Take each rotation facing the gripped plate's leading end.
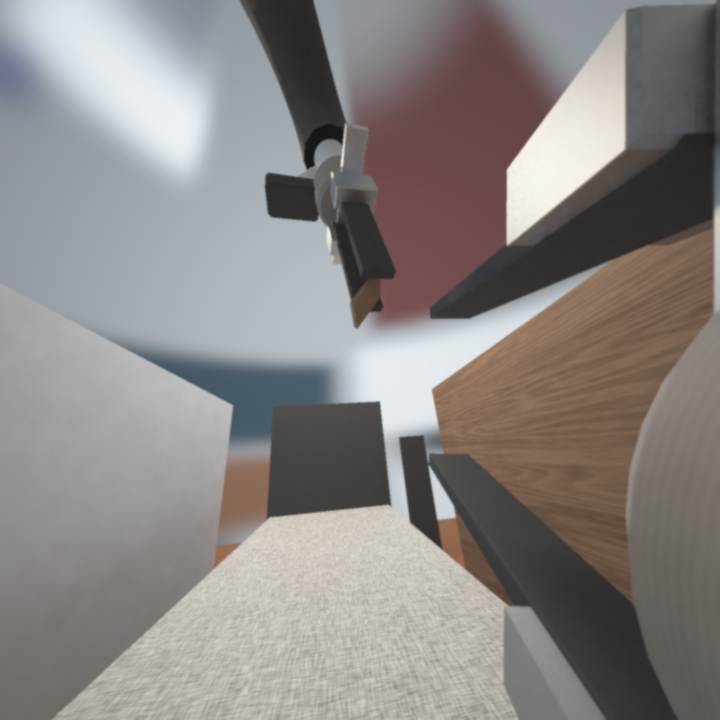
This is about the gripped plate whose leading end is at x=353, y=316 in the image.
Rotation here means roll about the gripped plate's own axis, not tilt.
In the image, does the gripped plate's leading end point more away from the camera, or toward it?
toward
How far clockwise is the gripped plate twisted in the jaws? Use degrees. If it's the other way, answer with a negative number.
-13
